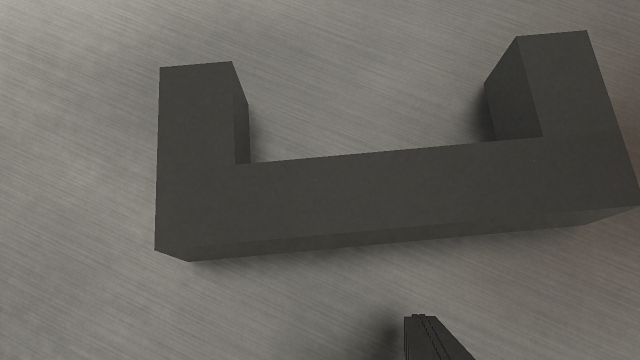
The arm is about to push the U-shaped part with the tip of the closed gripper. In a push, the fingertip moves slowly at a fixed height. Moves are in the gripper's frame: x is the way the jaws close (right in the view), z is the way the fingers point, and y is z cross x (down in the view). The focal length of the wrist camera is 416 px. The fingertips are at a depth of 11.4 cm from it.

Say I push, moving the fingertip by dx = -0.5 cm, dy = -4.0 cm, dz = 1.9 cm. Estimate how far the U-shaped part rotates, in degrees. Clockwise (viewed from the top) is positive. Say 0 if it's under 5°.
0

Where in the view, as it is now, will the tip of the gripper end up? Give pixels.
[387, 176]

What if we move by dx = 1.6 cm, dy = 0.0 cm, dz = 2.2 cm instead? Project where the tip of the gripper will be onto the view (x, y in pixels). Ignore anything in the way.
[452, 295]
